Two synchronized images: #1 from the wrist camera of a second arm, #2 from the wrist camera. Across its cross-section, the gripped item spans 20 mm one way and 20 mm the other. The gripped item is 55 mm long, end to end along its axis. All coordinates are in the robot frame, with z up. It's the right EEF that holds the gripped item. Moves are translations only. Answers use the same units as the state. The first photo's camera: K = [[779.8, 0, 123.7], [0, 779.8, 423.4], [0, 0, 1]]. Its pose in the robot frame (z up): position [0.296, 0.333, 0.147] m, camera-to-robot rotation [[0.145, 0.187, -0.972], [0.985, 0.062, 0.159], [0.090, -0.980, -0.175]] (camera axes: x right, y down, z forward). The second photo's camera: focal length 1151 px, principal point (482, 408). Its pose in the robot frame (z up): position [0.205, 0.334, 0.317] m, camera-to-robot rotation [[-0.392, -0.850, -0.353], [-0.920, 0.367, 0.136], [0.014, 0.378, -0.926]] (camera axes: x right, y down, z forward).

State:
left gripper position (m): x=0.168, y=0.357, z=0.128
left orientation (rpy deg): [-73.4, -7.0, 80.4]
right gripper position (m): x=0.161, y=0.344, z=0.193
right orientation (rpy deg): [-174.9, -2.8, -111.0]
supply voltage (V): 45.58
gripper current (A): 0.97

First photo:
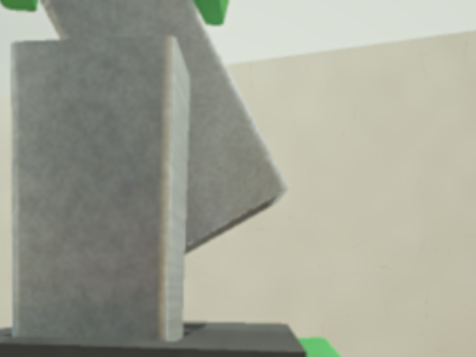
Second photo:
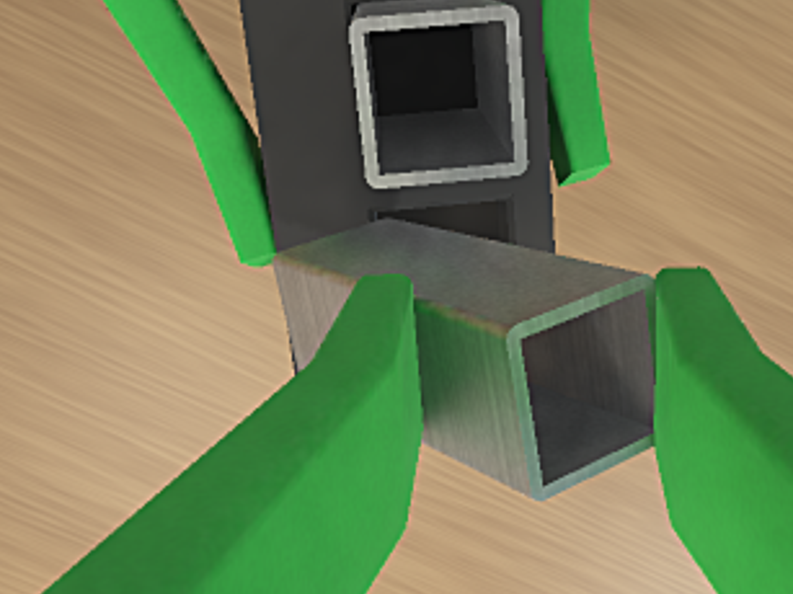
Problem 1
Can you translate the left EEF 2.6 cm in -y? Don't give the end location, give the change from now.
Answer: x=0.000, y=-0.026, z=0.000
